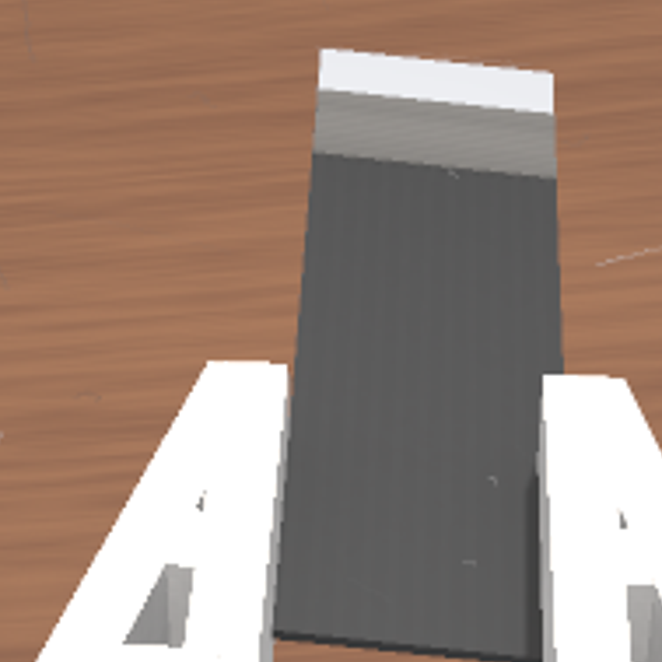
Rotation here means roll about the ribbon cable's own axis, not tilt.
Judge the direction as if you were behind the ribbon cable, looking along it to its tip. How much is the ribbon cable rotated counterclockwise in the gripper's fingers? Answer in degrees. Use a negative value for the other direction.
-5

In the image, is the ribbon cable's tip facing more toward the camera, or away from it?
Away

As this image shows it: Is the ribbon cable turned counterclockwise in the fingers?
No
